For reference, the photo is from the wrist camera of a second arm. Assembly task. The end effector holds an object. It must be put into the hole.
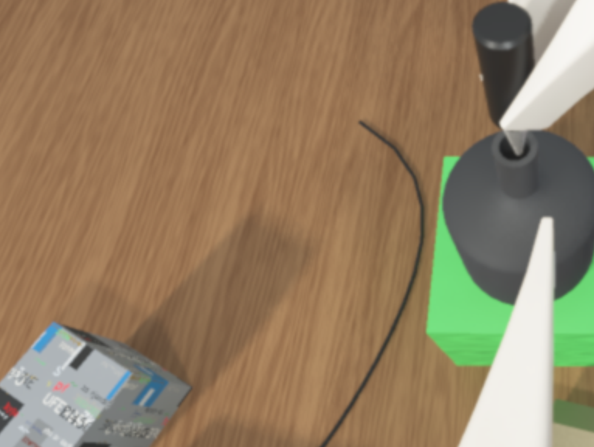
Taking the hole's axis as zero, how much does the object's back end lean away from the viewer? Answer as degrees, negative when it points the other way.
0
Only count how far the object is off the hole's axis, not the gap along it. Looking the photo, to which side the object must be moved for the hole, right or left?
Left
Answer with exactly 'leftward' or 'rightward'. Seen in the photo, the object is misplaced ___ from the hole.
rightward
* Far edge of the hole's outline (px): [512, 132]
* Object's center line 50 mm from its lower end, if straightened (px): [506, 59]
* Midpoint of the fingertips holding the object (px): [511, 104]
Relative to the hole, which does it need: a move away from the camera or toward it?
away
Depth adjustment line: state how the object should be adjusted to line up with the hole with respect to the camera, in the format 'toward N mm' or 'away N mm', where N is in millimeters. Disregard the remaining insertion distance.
away 3.6 mm
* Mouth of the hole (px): [514, 146]
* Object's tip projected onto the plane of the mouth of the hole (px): [519, 155]
